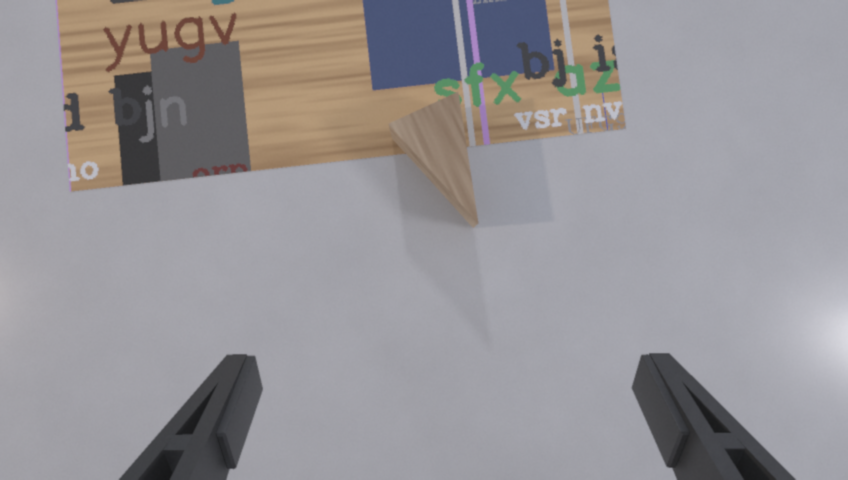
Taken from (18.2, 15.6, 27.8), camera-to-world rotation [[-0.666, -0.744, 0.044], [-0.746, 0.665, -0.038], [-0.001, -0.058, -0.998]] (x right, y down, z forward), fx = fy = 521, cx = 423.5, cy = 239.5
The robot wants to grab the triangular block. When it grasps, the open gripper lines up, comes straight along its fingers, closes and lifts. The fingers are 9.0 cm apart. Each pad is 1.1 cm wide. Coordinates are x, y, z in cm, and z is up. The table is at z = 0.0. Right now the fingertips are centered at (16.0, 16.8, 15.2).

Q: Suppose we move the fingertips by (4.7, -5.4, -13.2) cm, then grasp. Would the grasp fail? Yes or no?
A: No

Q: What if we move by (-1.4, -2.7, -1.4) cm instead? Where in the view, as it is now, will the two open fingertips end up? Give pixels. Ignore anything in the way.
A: (387, 334) and (723, 333)

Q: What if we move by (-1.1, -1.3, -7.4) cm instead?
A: (366, 333) and (602, 332)
